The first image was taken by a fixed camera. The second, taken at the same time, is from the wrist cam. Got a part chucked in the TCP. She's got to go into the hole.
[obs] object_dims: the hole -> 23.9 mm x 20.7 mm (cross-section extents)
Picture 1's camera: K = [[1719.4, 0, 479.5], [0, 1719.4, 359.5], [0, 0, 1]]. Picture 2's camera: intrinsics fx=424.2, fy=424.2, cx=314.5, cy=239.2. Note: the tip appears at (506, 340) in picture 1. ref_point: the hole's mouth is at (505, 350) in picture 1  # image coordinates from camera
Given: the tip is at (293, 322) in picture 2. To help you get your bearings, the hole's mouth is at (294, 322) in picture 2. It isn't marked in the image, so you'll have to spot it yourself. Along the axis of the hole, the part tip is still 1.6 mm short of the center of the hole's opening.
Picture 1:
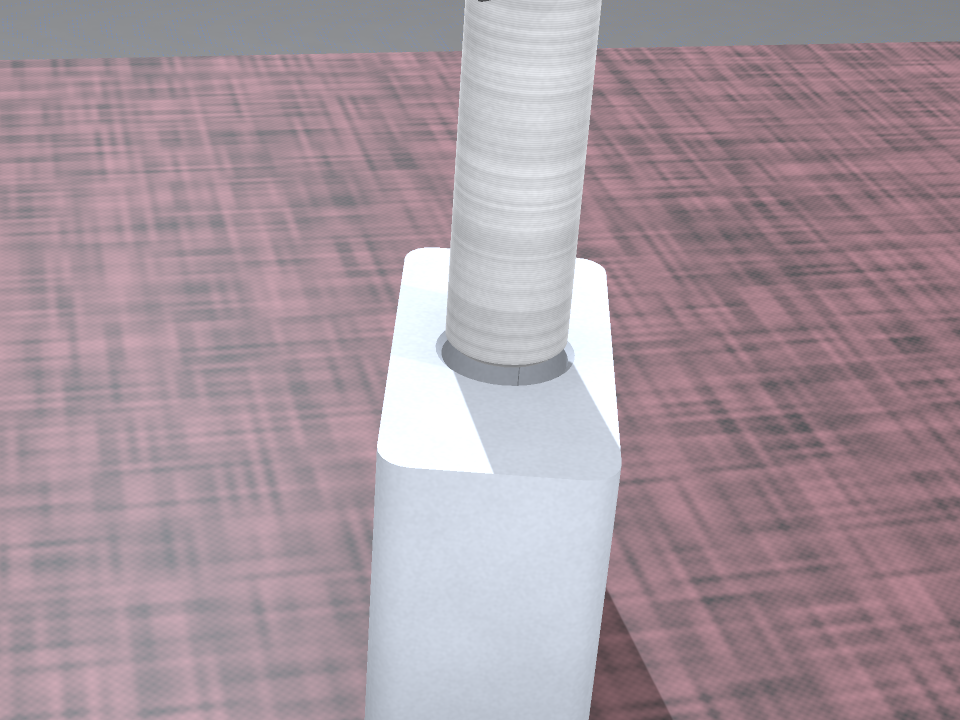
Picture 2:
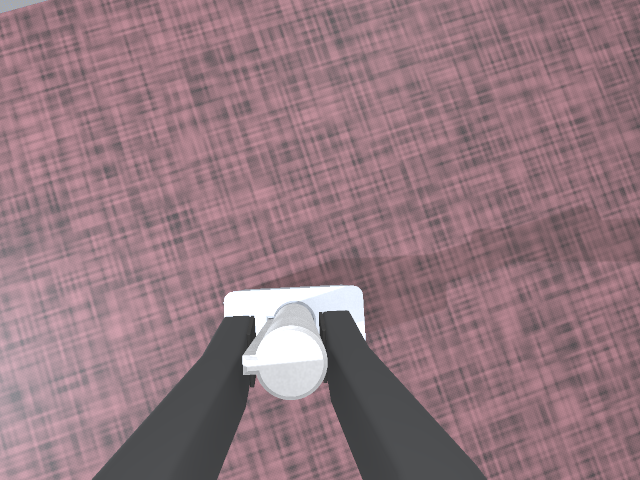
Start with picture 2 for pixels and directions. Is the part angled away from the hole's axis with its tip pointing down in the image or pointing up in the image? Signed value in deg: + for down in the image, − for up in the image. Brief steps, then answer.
Tip at (293, 322)
50 mm back along its center line: (293, 335)
If it were straight, that would be at (293, 335)
The difference has a component of 0.6 px down in the image
At about 2.55 px/mm, that's 0.6 / 2.55 = 0.2 mm
Its rear end leans asin(0.2 / 50) = 0° that way
Answer: 0
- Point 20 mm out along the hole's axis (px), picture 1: (514, 239)
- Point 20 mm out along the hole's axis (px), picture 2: (294, 326)
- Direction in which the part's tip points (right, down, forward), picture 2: [-0.04, 0.09, 0.99]
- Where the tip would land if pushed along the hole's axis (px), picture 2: (293, 322)
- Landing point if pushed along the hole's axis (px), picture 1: (505, 349)
